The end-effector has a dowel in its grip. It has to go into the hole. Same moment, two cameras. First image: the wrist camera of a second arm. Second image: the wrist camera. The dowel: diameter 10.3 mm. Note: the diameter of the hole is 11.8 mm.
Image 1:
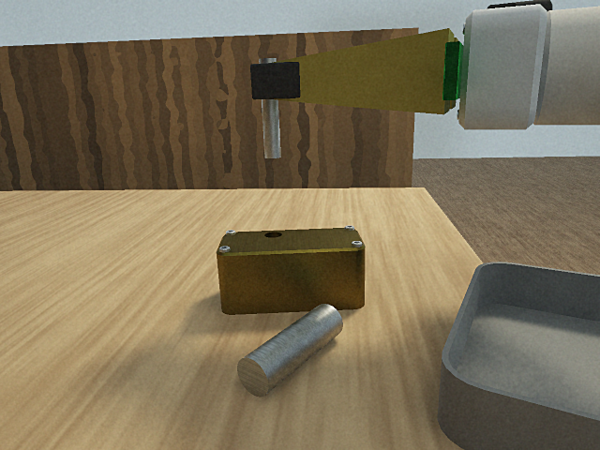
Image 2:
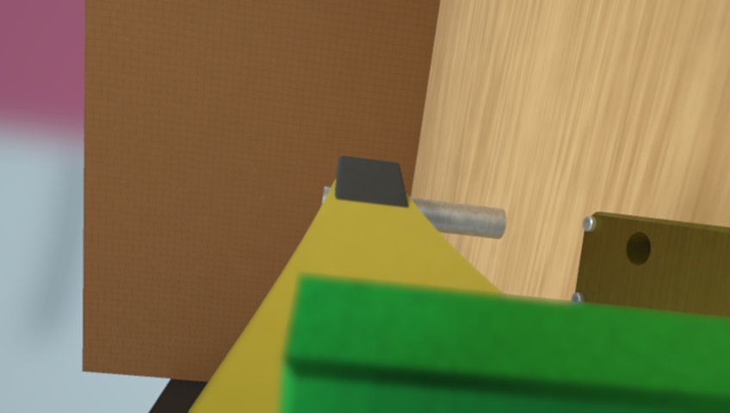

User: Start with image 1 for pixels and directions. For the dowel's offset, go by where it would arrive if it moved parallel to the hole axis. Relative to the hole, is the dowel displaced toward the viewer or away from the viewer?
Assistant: Away from the viewer
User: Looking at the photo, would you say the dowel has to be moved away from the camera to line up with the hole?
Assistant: No
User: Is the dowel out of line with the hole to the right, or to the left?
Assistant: right
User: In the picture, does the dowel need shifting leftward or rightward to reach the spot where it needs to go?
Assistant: It needs shifting leftward.
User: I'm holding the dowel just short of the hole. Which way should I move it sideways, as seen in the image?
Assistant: Left.
